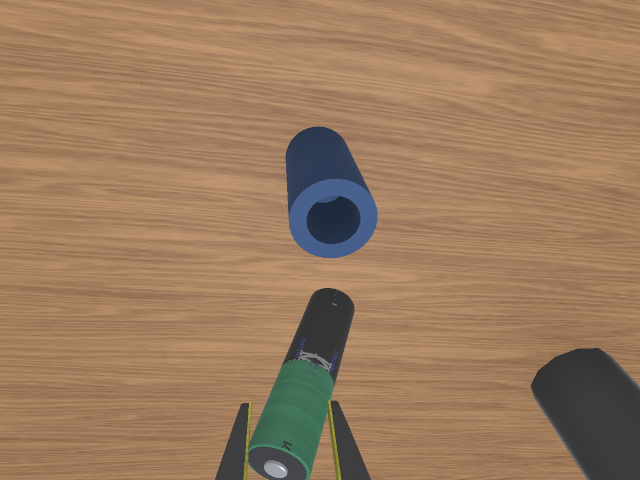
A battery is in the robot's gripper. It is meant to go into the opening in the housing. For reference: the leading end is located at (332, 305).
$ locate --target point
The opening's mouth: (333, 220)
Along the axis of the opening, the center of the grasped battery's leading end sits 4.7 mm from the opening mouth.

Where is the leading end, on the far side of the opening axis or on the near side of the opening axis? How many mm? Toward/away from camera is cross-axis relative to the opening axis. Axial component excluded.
Far side, 34.8 mm
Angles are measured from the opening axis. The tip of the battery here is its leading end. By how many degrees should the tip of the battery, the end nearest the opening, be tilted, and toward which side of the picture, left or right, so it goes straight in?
20° to the left
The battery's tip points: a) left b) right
b
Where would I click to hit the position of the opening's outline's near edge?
(328, 196)
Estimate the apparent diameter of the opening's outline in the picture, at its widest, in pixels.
54 px
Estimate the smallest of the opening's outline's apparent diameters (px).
47 px
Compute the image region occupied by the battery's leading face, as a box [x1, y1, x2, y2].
[310, 287, 354, 322]
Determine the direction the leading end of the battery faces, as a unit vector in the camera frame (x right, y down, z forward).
[0.25, -0.52, 0.82]
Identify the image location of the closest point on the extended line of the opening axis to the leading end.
(335, 227)
